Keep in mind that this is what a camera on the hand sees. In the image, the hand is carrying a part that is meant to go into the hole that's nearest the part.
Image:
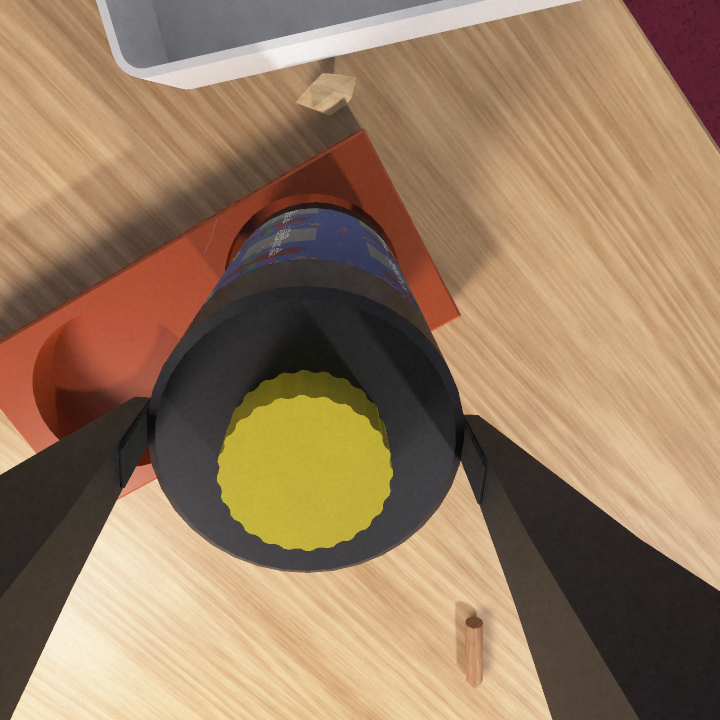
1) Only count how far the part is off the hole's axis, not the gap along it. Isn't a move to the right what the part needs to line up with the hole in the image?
No
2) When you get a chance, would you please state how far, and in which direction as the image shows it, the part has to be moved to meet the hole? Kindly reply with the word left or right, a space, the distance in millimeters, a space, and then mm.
left 2 mm
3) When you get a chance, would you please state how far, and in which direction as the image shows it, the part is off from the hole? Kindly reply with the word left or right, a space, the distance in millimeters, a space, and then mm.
right 2 mm
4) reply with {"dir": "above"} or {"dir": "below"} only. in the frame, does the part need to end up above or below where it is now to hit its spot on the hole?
{"dir": "below"}
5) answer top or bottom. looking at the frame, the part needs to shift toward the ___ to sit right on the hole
bottom
